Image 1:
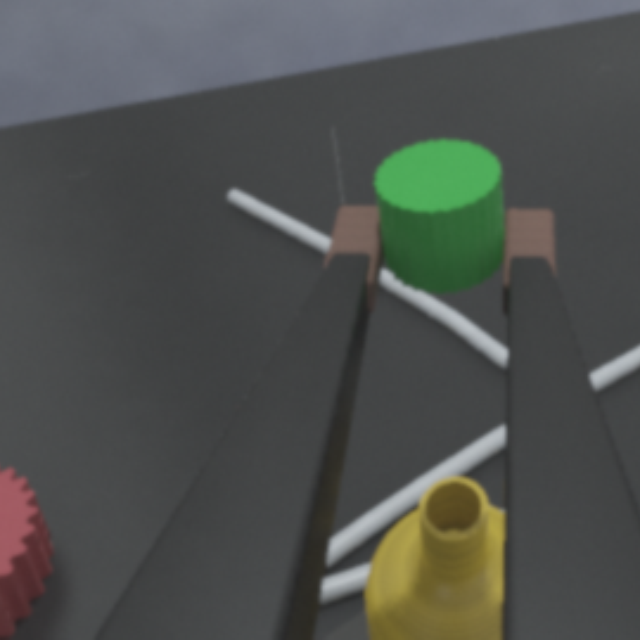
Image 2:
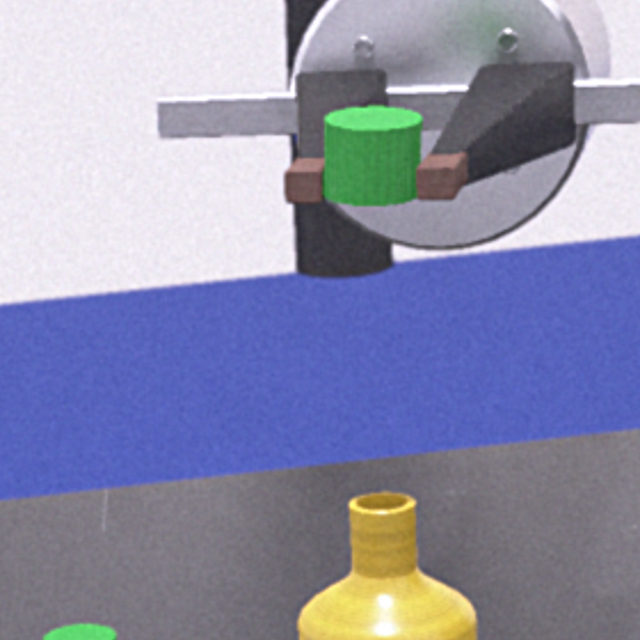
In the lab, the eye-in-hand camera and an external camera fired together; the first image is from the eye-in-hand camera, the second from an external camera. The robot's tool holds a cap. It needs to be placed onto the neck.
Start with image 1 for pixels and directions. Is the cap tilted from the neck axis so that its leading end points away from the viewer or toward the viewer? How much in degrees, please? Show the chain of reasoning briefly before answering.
Leading end at [446, 253]
10 mm back along its center line: [440, 204]
If it were straight, that would be at [445, 206]
The difference has a component of 2.5 px away from the viewer
At about 3.98 px/mm, that's 2.5 / 3.98 = 0.6 mm
Its upper end leans asin(0.6 / 10) = 3° that way, so its leading end points toward the viewer
Answer: Toward, 3 degrees
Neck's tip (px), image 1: [453, 506]
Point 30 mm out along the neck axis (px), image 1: [451, 408]
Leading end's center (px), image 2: [371, 193]
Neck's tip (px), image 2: [382, 502]
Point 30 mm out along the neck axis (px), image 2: [377, 368]
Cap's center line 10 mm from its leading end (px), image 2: [372, 146]
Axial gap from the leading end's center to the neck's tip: 67.6 mm
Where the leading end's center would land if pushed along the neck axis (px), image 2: [383, 503]
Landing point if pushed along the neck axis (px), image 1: [451, 503]
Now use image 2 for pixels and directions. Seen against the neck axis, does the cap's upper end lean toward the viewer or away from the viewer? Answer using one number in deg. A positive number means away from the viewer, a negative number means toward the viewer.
-4
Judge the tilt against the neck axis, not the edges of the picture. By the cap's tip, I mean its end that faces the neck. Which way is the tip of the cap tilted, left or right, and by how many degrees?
Left, 3 degrees
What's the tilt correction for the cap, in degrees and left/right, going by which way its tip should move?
3° right
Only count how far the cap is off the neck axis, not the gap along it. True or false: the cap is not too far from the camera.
True
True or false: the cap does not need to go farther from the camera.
False
